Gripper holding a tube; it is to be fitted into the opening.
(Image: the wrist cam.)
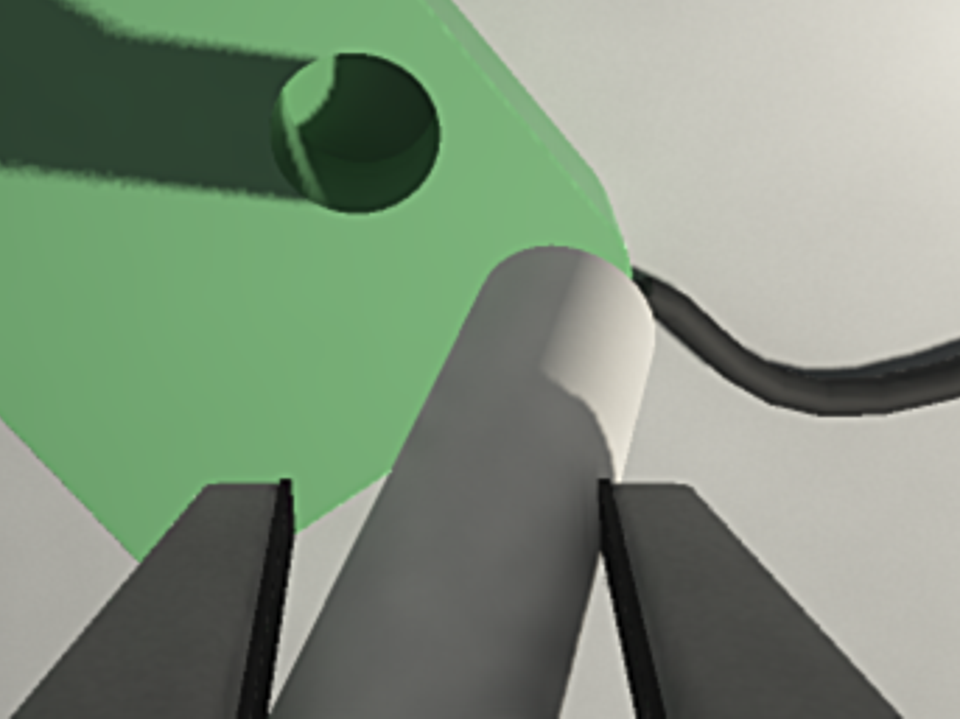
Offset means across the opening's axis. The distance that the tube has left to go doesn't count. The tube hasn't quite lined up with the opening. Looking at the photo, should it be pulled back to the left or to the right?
It should be pulled back to the left.
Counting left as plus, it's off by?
-21.3 mm
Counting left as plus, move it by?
21.3 mm
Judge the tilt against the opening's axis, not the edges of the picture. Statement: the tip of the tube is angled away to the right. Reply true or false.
true
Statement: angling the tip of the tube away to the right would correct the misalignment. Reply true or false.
false
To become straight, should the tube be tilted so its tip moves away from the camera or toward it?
It should be tilted so its tip moves away from the camera.
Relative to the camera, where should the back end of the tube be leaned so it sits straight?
Toward the camera
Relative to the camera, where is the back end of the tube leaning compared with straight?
Away from the camera
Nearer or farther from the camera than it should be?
farther
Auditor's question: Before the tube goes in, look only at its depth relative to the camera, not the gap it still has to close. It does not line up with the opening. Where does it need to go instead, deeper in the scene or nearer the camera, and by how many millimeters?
Nearer the camera, 8.5 mm
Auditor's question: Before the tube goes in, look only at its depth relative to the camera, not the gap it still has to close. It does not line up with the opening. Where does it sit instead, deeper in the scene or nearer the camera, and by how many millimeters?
Deeper in the scene, 8.5 mm
